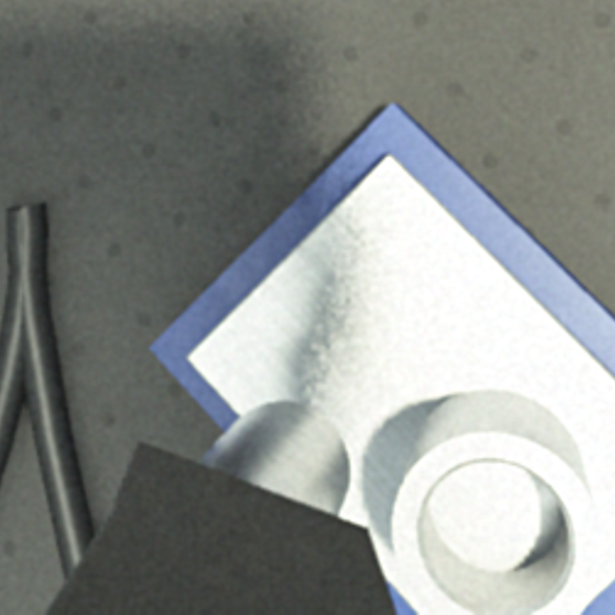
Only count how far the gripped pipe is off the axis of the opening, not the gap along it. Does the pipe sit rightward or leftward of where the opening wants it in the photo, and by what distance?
Leftward, 26.9 mm
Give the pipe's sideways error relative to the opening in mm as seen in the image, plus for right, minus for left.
-26.9 mm
